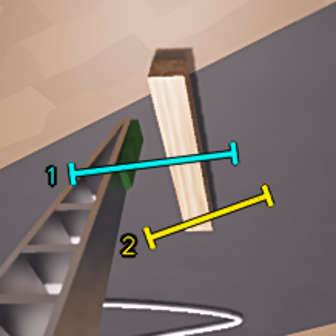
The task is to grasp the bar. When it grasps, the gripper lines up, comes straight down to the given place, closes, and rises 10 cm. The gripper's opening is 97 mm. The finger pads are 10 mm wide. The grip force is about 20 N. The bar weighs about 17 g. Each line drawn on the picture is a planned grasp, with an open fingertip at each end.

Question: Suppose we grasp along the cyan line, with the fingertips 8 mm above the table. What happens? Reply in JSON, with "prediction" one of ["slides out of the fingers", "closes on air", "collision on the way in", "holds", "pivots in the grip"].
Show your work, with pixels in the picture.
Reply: Open fingertips: (72, 173) and (234, 153)
Way in: clear.
The fingers overlap it by 4 mm from their tips.
Width at the pads: 16 mm
Once gripped, the pads press on it head-on.
Weight: about 17 g
Center of mass: (186, 157), 1 mm horizontally from the middle of where it's gripped
The pads can hold that.
Answer: {"prediction": "holds"}
